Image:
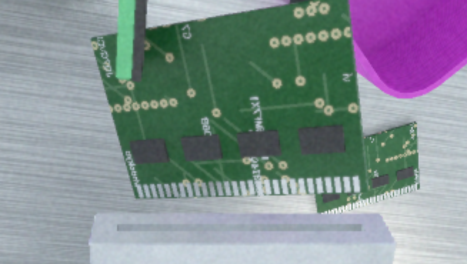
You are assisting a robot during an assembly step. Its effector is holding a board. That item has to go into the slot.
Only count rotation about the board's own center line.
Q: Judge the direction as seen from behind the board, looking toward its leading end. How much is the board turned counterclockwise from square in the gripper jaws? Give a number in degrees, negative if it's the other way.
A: -26

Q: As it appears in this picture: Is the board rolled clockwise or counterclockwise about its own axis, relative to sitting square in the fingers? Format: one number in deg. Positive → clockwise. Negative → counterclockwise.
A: 26

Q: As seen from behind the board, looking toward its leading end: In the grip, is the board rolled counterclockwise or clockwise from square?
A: Clockwise

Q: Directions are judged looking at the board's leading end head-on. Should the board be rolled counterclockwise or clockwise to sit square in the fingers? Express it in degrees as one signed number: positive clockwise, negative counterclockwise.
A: 26
